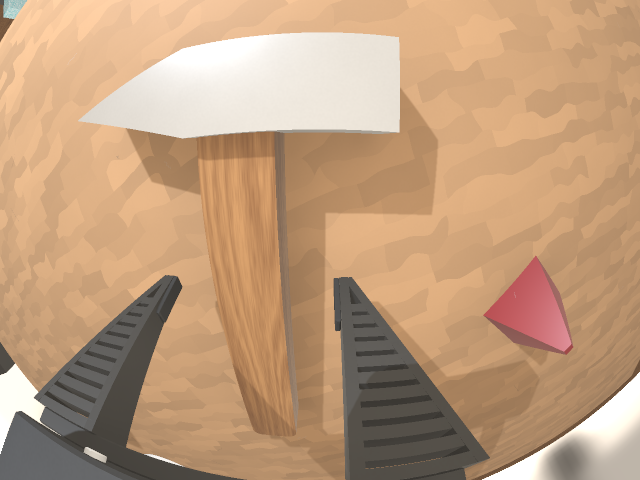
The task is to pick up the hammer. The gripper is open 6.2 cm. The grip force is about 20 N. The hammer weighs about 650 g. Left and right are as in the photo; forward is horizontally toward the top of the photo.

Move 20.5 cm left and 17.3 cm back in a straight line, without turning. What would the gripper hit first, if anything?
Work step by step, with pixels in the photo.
Path of the gripper's tip: (251, 283) to (90, 416)
Height above the table: 1.9 cm to 1.9 cm
After 2.5 cm, a finger hits the hammer at (283, 314).
Answer: The hammer
